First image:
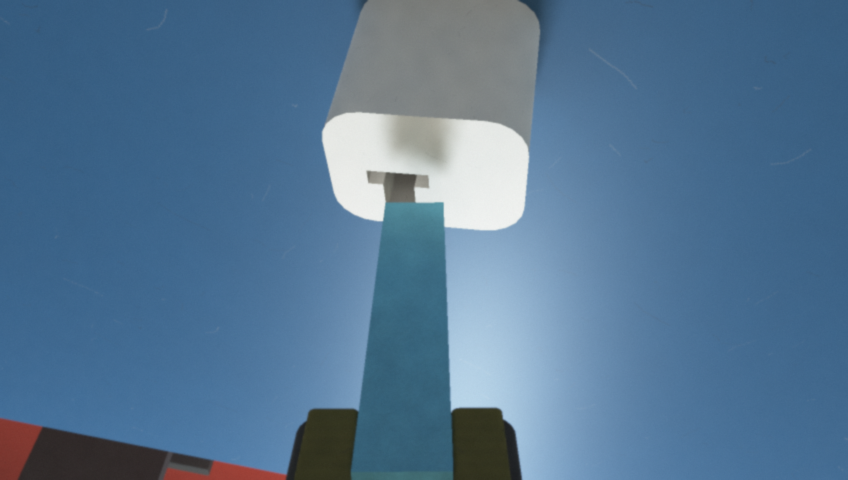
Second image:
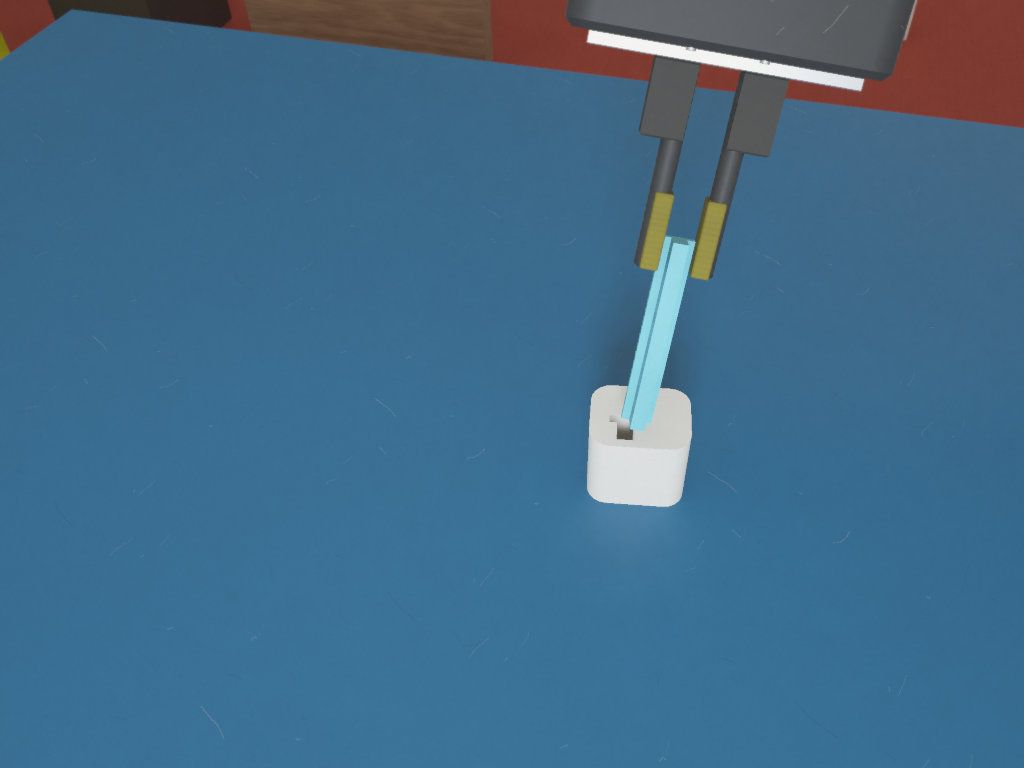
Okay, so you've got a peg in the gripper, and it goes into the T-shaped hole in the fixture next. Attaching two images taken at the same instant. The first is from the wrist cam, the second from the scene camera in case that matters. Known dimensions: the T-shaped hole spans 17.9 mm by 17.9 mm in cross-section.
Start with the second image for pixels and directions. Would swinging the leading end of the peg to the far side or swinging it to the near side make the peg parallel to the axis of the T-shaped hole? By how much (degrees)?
far side, 26 degrees
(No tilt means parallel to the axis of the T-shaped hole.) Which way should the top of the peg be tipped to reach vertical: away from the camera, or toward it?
toward
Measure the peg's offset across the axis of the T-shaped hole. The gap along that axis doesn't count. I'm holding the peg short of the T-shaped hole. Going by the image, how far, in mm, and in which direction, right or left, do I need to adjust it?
5.9 mm, left
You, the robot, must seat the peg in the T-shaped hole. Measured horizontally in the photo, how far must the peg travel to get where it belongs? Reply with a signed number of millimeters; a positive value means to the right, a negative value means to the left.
-5.9 mm
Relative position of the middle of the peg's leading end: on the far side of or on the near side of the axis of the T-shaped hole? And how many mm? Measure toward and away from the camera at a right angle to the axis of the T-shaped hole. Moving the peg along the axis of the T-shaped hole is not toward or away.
near side, 4.4 mm
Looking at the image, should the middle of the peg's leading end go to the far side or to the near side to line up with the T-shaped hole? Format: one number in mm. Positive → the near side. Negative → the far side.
-4.4
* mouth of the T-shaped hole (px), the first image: [399, 193]
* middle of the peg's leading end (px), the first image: [415, 228]
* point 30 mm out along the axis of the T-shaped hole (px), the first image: [380, 278]
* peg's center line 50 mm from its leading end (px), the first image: [410, 327]
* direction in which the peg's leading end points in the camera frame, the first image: [0.01, -0.47, 0.88]
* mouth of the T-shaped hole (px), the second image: [625, 427]
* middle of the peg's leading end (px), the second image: [636, 424]
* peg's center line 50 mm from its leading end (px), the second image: [656, 338]
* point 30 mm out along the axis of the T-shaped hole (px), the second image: [628, 390]
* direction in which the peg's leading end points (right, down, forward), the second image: [-0.16, 0.92, 0.36]
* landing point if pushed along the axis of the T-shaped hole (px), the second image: [635, 434]
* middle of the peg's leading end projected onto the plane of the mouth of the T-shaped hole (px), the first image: [419, 205]
